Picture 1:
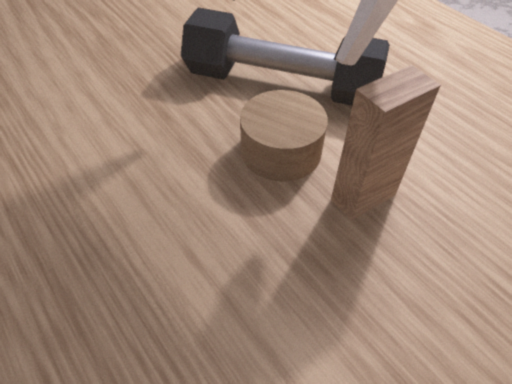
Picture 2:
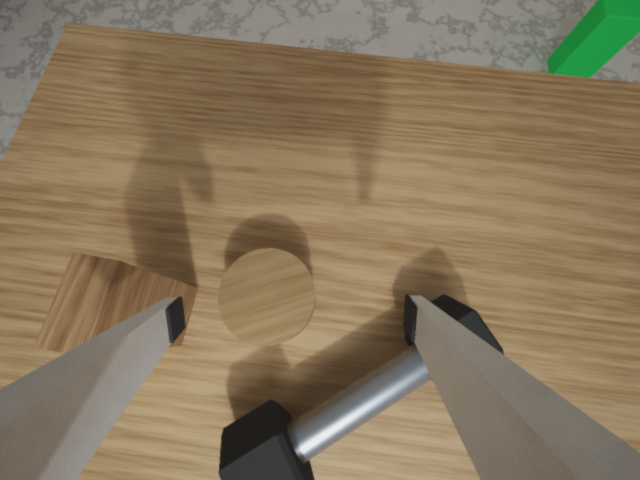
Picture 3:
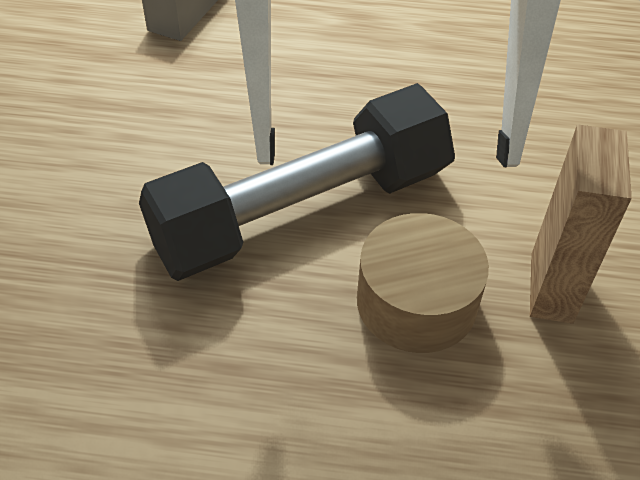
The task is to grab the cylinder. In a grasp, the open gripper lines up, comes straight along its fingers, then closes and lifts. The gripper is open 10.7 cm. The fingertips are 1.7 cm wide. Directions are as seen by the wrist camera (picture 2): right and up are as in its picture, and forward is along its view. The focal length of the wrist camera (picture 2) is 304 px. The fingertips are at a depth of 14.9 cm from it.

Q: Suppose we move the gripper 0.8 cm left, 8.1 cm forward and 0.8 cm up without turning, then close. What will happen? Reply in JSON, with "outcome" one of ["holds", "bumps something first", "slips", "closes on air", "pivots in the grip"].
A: {"outcome": "holds"}

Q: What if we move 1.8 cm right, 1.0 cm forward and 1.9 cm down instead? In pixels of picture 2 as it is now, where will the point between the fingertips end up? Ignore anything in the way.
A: [331, 342]

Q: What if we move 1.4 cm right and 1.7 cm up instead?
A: [323, 275]

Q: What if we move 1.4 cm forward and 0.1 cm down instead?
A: [296, 306]

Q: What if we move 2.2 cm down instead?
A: [294, 355]

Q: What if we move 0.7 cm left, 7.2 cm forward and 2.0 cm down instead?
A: [292, 315]

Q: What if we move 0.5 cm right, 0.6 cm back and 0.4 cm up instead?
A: [303, 305]

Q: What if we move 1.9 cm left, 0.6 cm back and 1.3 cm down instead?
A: [252, 341]

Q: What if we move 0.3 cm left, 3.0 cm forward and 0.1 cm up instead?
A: [294, 297]
